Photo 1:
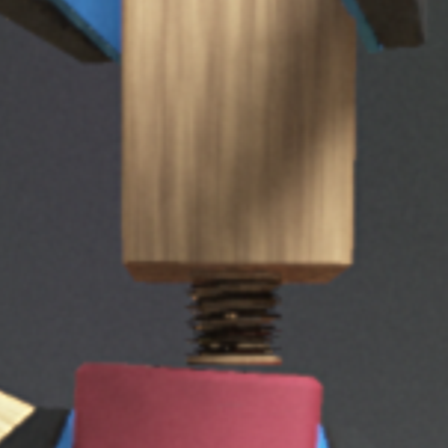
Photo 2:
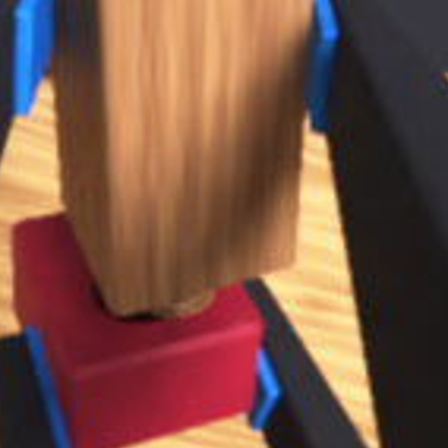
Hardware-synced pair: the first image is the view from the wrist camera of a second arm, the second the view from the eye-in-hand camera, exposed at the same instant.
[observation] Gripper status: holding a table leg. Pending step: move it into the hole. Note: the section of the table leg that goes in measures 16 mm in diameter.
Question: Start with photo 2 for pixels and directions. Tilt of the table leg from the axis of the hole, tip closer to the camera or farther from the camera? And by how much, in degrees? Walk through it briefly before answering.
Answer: If it were straight, the table leg would be seen about 46° from end-on
It's seen about 46° from end-on
Its tail end leans 46 - 46 = 0°
Answer: 0°
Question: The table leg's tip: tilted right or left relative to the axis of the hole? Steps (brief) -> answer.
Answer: Tip at [174, 287]
50 mm back along its center line: [173, 56]
If it were straight, that would be at [192, 55]
The difference has a component of 18.7 px left
At about 6.23 px/mm, that's 18.7 / 6.23 = 3.0 mm
Its tail end leans asin(3.0 / 50) = 3° that way, so its tip points right
Answer: right
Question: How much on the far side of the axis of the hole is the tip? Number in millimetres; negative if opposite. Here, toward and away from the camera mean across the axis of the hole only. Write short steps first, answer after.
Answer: Photo 2: tip at [174, 287], hole at [137, 289]
Photo 1: tip at [233, 364], hole at [195, 369]
Let g be the gap along the axis, d the offset away from photo 2's camera, and s the offset to the right in photo 2
s ≈ 6.7 mm
In photo 2 it looks 0.6 mm out along the axis: 0.72 g + 0.69 d - 0.02 s = 0.6
In photo 1 it looks 1.2 mm out along the axis: 1.0 g + 0.01 d = 1.2
Solving: g = 1.2 mm, d = -0.2 mm
Answer: -0.2
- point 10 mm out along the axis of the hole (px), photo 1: [199, 307]
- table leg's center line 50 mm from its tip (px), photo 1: [235, 41]
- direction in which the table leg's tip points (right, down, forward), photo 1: [-0.01, 1.00, 0.09]
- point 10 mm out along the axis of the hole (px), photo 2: [139, 247]
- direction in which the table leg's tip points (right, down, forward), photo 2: [-0.01, 0.87, 0.49]
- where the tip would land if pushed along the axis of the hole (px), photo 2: [174, 292]
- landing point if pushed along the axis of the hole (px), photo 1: [233, 372]
